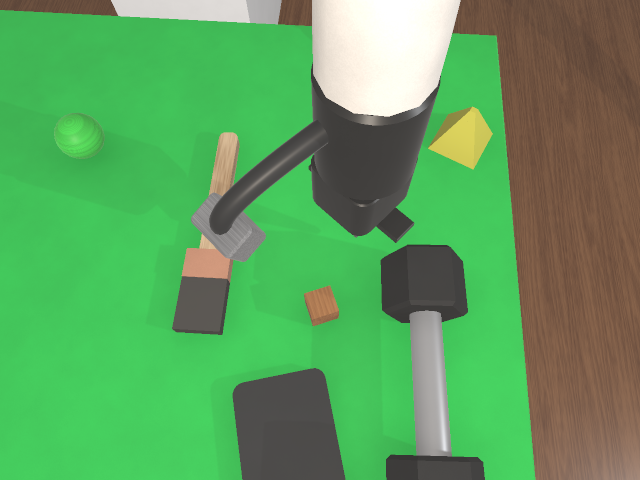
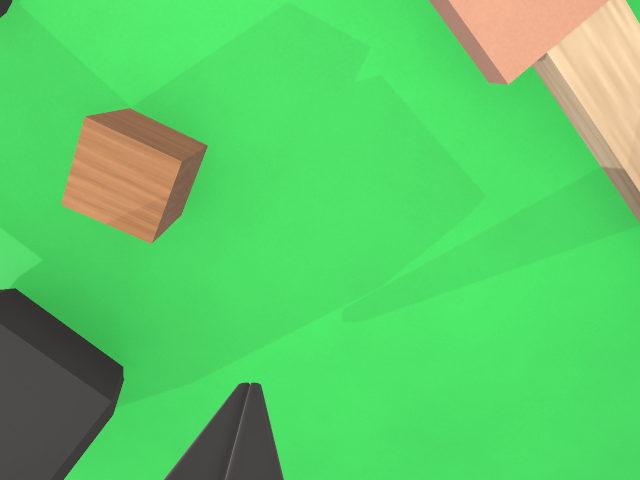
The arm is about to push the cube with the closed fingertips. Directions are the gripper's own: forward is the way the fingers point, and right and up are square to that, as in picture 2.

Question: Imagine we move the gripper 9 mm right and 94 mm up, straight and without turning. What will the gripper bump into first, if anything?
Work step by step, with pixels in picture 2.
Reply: Path of the gripper's tip: (250, 388) to (255, 45)
Height above the table: 16 mm to 16 mm
Nothing is in the way.
Answer: Nothing
